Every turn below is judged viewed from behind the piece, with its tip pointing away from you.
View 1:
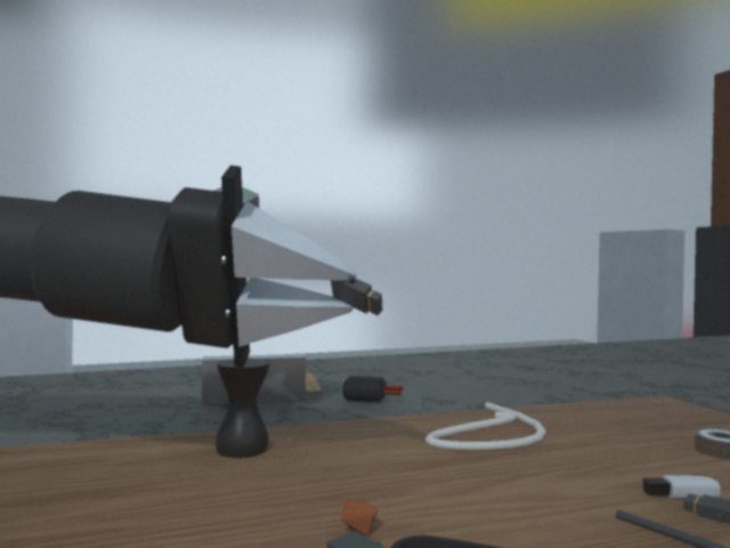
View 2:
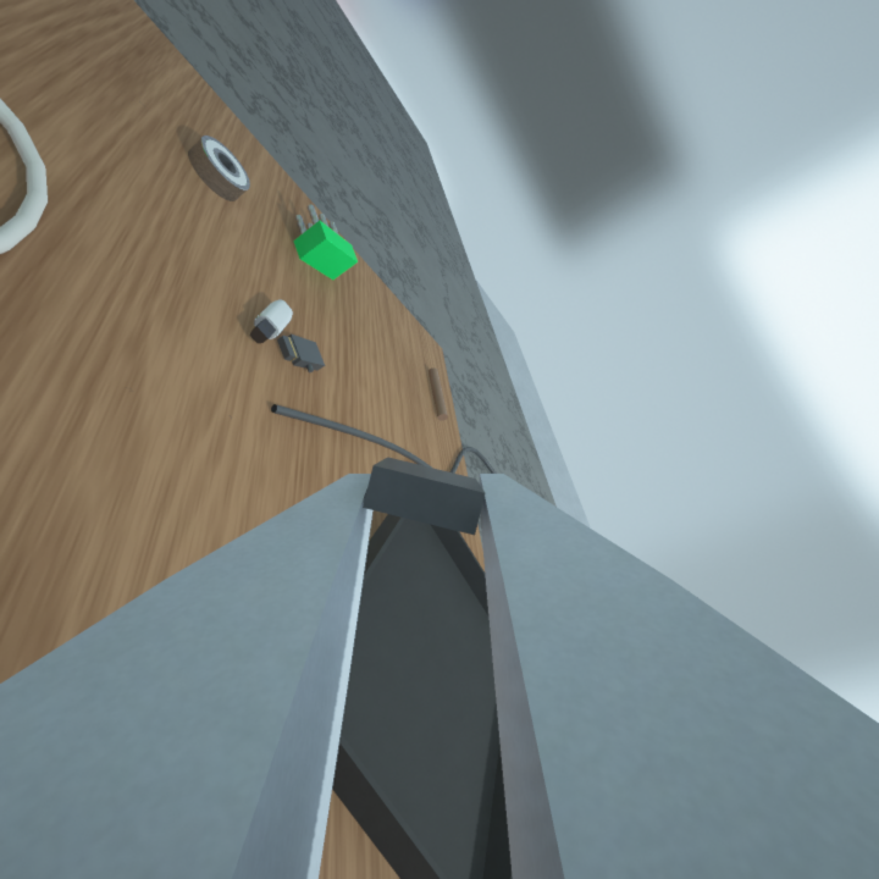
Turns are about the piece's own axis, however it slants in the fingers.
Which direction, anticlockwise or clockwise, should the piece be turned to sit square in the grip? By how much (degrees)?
14° anticlockwise
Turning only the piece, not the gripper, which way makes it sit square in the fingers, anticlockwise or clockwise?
anticlockwise
